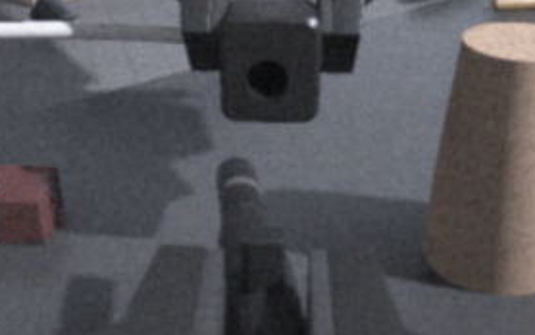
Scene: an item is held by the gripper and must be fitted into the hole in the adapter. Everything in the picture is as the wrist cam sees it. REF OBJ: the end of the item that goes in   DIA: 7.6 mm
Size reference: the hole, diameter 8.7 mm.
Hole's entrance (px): (267, 80)
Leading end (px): (235, 174)
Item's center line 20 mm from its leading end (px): (245, 229)
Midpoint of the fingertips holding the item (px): (265, 308)
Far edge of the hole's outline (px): (264, 100)
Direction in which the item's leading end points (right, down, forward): [-0.12, -0.28, 0.95]
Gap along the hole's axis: 15 mm
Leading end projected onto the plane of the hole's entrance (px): (240, 140)
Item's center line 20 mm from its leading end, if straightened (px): (227, 228)
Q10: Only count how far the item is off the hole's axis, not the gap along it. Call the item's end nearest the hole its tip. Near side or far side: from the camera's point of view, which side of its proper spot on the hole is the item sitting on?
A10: Far side
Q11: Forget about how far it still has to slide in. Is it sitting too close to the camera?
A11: No
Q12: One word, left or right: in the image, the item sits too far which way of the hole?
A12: left
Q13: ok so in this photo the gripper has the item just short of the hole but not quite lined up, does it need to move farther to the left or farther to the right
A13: farther to the right
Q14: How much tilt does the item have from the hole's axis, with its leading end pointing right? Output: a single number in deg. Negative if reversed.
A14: -9
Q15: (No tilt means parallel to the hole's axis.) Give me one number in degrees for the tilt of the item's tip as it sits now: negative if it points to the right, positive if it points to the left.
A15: +9°
